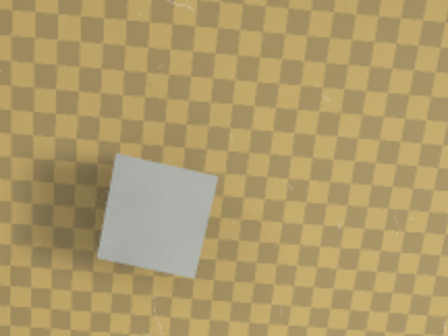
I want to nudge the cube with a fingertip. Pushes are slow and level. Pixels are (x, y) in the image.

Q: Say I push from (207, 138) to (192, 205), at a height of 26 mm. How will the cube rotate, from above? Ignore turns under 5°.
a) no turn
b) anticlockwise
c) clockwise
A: c

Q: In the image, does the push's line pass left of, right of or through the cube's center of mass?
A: Right of it

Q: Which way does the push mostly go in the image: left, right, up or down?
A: down
